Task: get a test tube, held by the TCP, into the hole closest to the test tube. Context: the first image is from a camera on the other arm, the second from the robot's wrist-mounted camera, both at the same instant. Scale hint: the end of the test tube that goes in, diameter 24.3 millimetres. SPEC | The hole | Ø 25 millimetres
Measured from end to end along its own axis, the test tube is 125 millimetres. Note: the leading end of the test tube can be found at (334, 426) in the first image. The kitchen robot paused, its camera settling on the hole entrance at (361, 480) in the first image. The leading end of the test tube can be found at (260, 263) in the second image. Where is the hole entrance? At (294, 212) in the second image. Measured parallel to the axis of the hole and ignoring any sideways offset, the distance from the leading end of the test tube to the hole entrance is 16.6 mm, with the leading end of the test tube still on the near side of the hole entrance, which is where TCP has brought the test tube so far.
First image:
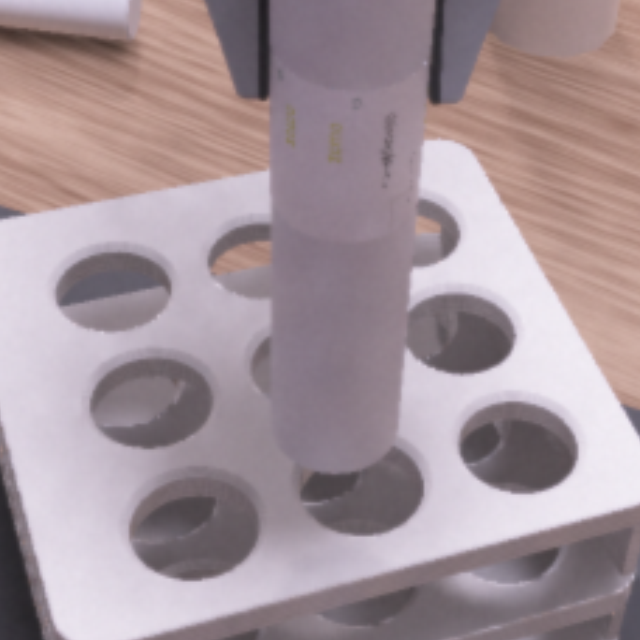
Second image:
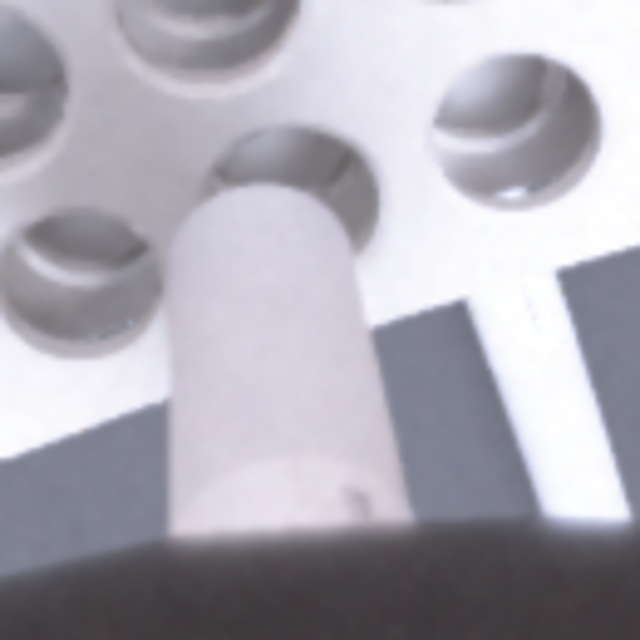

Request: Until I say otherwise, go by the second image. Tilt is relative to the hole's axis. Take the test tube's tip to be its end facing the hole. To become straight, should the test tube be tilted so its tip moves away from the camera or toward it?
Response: It should be tilted so its tip moves away from the camera.
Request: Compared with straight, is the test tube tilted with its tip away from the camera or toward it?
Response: It's tilted with its tip toward the camera.
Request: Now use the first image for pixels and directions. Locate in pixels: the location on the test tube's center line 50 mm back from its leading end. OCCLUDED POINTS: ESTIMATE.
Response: (342, 242)
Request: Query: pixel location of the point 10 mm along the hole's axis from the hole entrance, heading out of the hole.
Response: (363, 448)
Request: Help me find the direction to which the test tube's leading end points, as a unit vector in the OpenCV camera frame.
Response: [-0.09, 0.66, 0.75]
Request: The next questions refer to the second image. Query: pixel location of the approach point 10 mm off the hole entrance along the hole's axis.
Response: (299, 240)
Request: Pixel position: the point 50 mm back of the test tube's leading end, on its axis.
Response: (285, 483)
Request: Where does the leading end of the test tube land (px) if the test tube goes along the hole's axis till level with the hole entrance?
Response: (255, 214)
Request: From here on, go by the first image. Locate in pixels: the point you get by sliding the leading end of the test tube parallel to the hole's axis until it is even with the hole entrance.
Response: (333, 480)
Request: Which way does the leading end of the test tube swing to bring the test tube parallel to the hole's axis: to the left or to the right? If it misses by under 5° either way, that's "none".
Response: none
